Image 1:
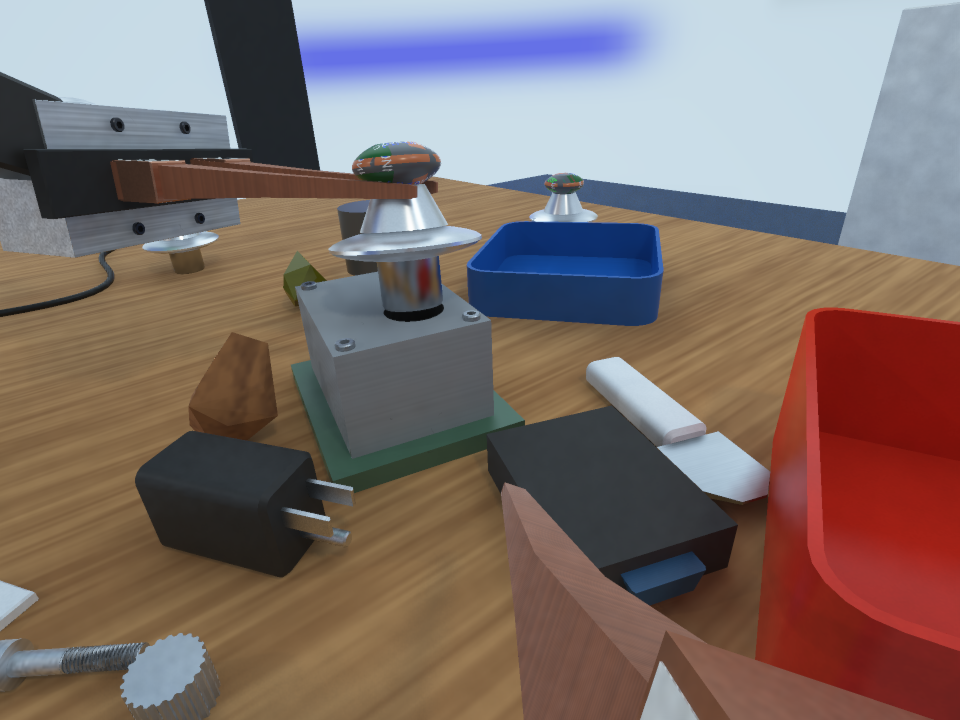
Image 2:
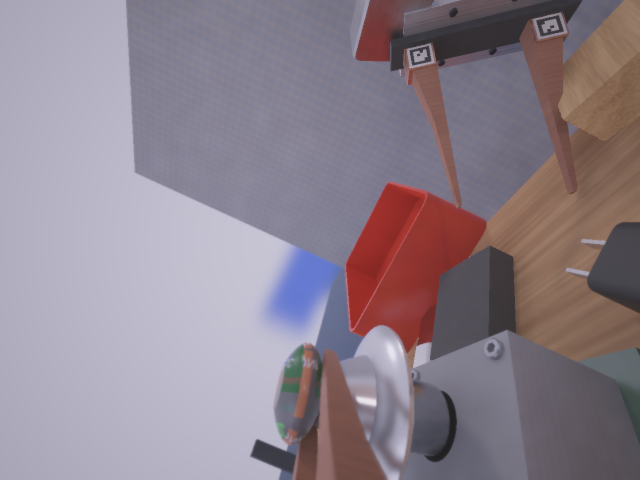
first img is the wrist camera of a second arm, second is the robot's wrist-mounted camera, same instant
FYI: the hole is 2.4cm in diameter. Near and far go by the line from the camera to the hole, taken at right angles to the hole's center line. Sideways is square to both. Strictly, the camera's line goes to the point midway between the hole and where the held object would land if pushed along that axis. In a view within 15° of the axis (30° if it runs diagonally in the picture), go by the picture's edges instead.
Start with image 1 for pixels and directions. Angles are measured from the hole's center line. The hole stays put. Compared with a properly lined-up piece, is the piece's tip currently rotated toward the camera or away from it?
The tip is rotated 10° toward the camera.
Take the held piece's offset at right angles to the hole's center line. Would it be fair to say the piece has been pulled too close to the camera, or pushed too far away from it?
pulled
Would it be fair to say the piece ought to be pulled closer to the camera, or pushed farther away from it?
pushed
